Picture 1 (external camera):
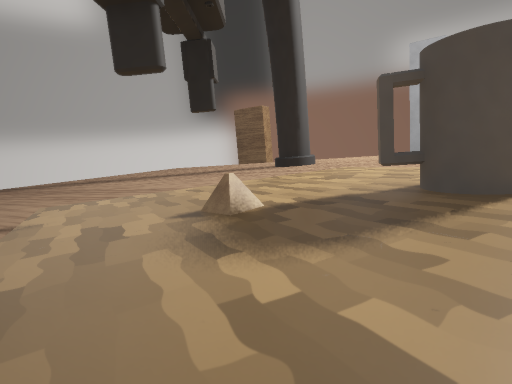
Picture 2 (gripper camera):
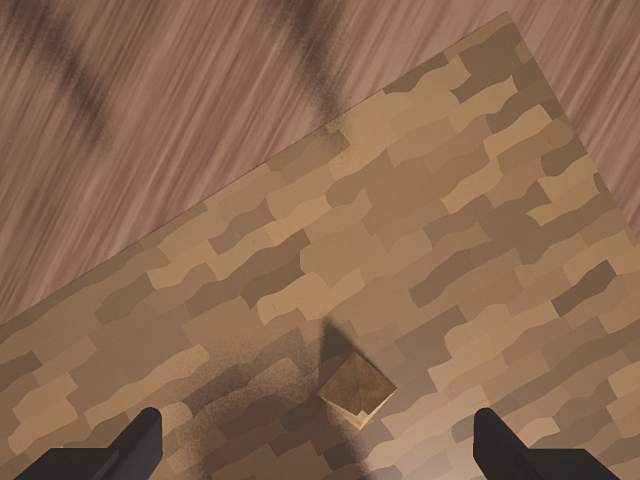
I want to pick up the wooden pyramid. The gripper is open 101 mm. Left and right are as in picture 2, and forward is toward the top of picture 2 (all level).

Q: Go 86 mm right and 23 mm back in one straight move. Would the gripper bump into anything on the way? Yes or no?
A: No
